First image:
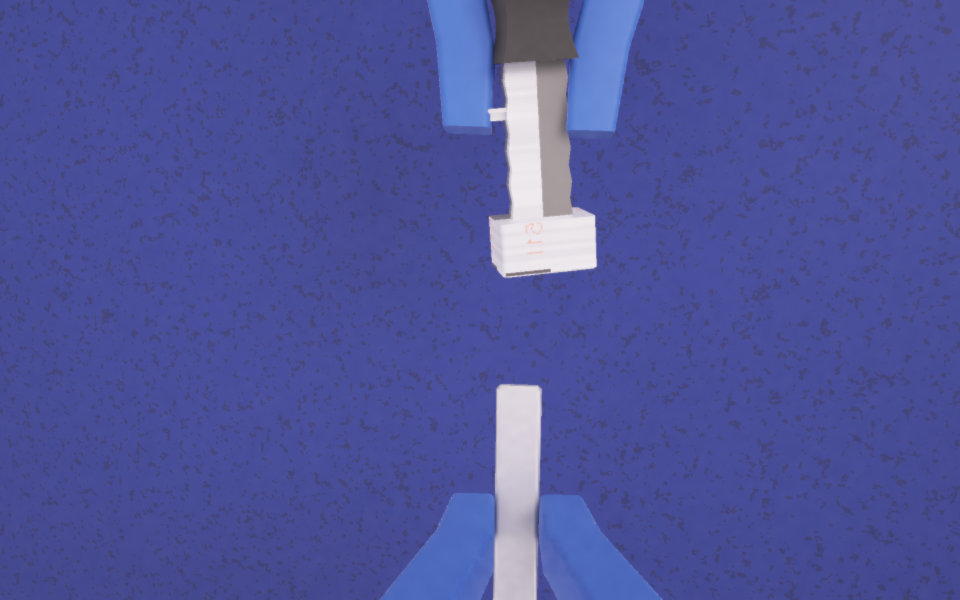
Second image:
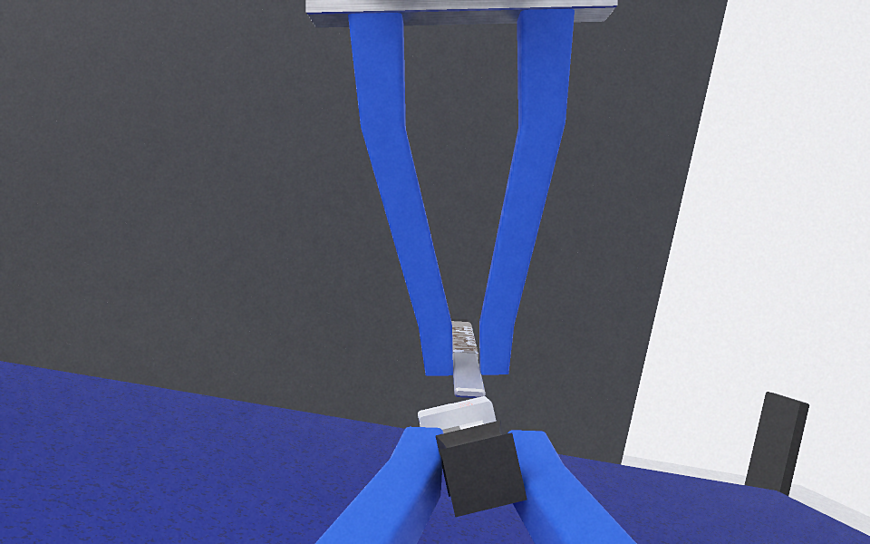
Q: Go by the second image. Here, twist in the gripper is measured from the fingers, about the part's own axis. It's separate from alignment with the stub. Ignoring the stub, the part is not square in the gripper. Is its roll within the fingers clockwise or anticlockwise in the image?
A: Anticlockwise
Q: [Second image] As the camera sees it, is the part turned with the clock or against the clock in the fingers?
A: against
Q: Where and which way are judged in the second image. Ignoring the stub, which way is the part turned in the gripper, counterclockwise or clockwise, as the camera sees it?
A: It's turned counterclockwise in the gripper.
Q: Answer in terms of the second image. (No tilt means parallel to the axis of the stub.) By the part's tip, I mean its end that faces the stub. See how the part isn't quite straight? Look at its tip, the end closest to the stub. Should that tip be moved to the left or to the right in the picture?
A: Right
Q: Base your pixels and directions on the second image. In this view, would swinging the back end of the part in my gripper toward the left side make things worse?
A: No
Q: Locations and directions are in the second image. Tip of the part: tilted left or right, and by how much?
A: Left by 5°
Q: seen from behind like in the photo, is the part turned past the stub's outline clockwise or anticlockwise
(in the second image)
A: anticlockwise
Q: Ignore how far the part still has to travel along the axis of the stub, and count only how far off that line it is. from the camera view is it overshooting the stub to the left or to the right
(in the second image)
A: to the left
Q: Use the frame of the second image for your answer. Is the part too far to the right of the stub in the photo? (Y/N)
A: N
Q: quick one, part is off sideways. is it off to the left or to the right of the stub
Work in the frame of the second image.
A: to the left
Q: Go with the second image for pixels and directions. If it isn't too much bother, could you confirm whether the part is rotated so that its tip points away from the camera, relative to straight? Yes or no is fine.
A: Yes
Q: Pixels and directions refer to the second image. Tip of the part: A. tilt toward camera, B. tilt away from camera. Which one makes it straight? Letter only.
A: A
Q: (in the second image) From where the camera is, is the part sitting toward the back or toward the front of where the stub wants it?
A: back
